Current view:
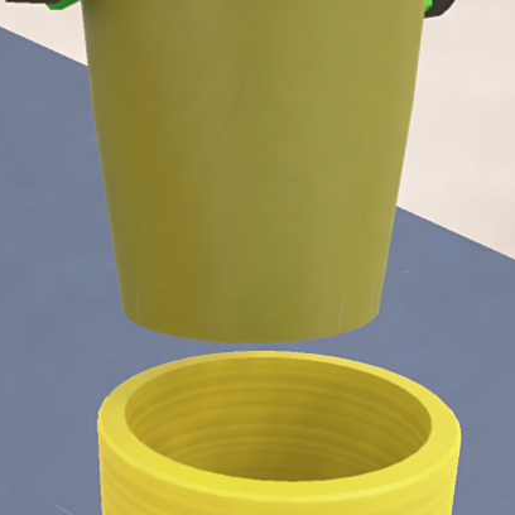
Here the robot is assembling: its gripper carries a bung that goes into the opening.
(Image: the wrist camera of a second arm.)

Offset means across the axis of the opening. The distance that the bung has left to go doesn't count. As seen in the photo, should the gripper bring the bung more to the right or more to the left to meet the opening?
It should bring it more to the right.
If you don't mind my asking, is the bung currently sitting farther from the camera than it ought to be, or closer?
farther
